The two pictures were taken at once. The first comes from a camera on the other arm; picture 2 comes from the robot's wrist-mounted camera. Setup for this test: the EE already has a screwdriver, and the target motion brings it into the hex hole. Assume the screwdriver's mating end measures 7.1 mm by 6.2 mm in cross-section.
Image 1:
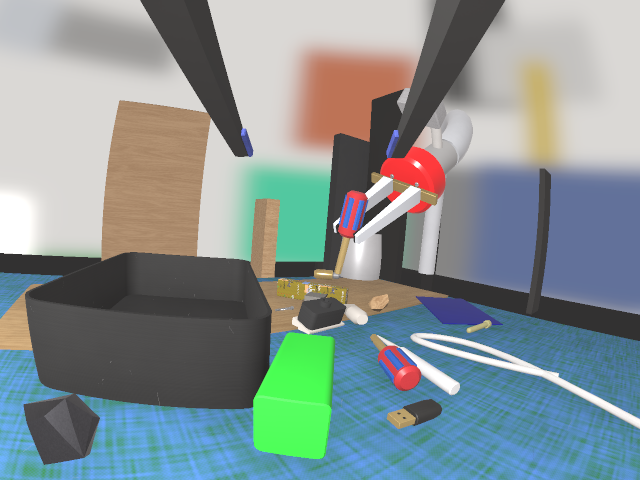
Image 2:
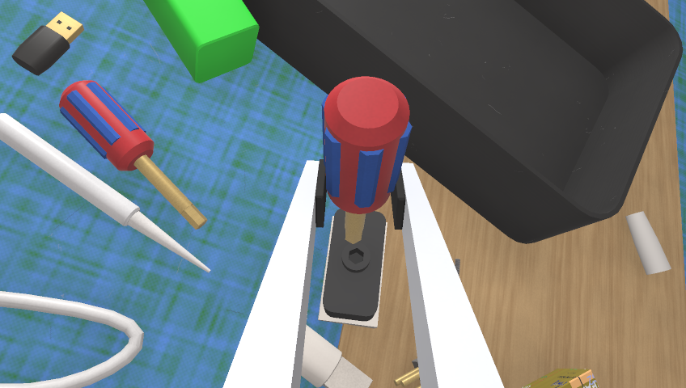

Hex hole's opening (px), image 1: [326, 300]
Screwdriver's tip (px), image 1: [337, 273]
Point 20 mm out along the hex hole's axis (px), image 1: [331, 284]
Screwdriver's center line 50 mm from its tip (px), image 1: [349, 227]
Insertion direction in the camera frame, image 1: [-0.28, 0.92, 0.26]
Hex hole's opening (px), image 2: [356, 256]
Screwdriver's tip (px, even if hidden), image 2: [353, 236]
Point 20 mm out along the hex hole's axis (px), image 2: [357, 244]
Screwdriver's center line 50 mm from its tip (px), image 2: [359, 175]
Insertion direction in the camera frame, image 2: [-0.01, 0.36, 0.93]
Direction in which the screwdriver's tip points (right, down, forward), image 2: [-0.02, 0.44, 0.90]
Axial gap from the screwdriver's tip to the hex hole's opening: 34.2 mm
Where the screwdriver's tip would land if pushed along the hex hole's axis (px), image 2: [351, 256]
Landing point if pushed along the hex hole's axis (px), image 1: [327, 301]

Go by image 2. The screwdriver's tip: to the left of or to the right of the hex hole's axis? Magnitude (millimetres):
Left, 2.2 mm

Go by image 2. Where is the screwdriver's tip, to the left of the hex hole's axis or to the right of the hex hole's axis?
Left

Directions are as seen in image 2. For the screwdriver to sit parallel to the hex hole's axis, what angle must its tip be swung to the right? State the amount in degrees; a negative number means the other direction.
1

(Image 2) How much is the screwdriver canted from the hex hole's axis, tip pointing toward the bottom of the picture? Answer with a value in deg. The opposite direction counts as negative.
5

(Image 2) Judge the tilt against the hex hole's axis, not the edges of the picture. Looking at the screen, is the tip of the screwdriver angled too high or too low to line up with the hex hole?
Too low

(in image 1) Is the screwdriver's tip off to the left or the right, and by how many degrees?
The right, 4°

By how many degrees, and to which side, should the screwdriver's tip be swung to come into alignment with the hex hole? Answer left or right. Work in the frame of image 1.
4 degrees, left
